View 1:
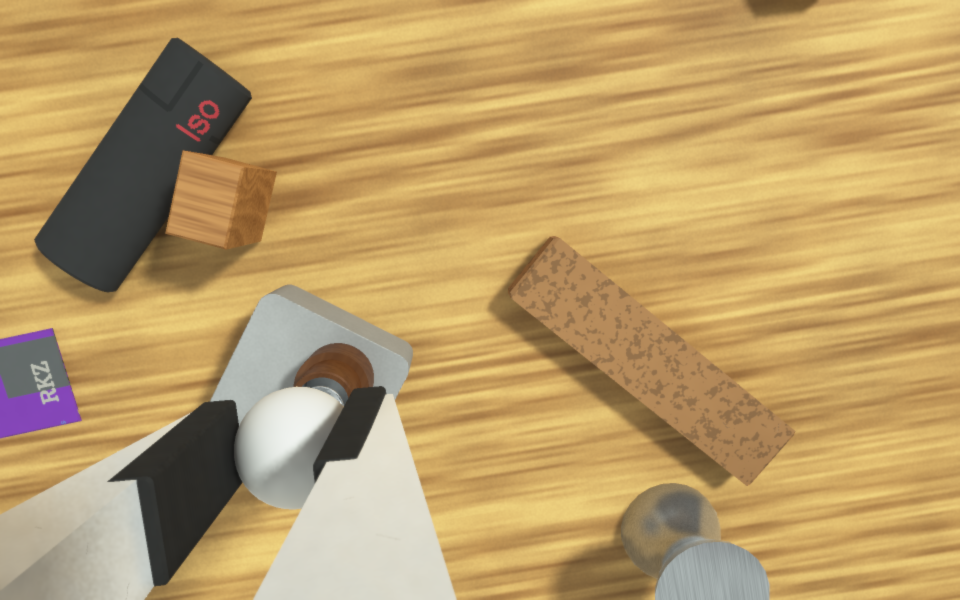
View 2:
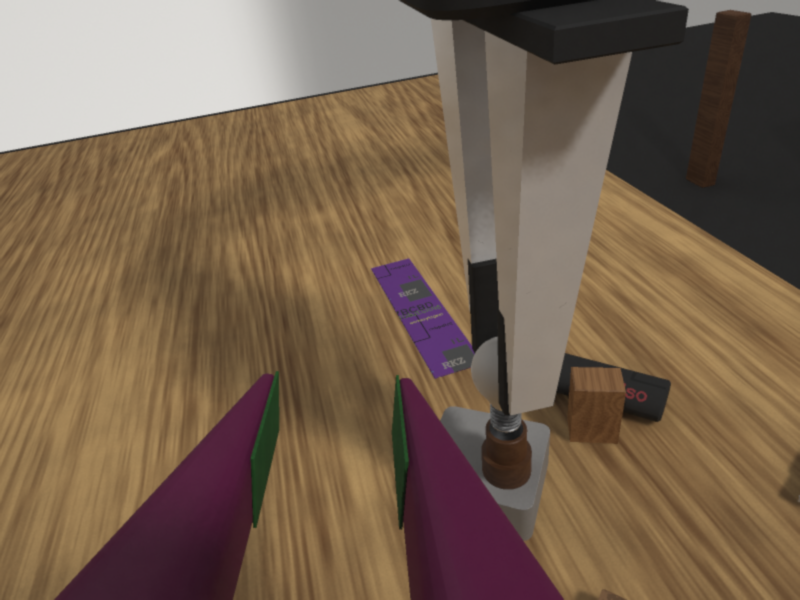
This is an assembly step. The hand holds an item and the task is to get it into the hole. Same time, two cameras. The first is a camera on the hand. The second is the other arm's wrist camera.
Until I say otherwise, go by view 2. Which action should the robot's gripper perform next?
It's lined up and straight, so guide it straight in.
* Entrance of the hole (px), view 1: x=322, y=403
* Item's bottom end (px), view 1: x=320, y=408
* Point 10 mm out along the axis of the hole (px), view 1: x=314, y=415
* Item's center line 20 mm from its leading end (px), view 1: x=303, y=436
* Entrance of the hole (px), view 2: x=506, y=427
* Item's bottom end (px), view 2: x=505, y=421
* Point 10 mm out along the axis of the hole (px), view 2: x=506, y=409
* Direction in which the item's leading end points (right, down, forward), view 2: [0.11, 0.82, 0.57]
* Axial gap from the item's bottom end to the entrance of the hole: 3.9 mm
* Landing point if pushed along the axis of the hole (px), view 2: x=505, y=428
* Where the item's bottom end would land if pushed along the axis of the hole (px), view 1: x=323, y=403
